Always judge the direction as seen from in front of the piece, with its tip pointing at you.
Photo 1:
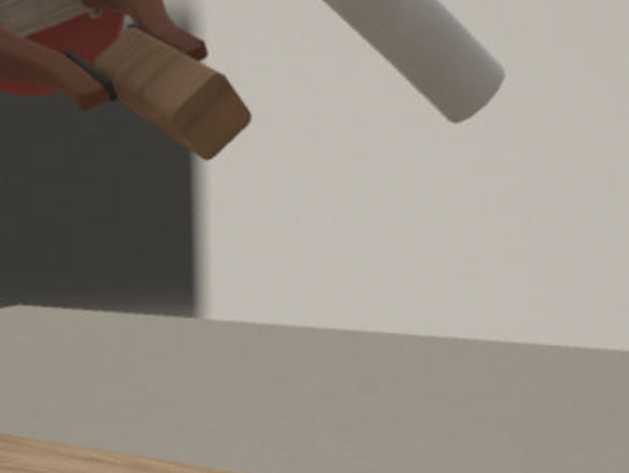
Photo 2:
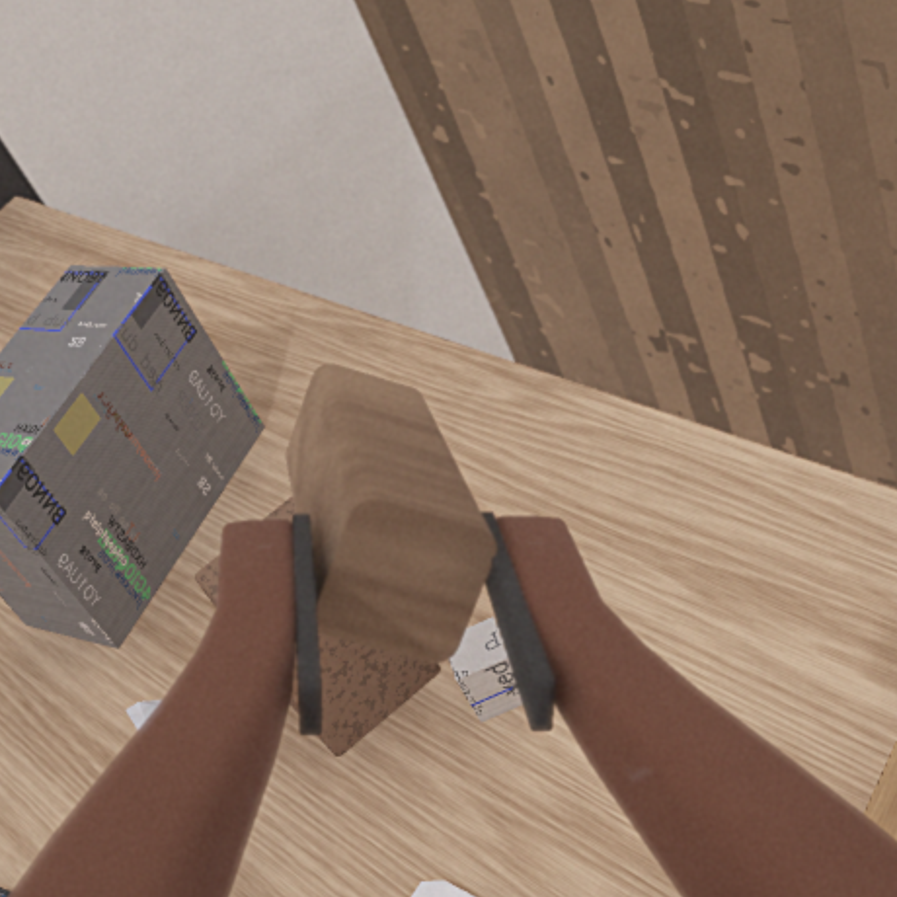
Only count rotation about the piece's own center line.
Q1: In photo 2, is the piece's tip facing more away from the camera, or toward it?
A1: Away
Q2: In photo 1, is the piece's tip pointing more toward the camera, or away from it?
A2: Toward
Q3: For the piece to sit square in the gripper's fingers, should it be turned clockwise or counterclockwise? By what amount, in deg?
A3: 19° clockwise
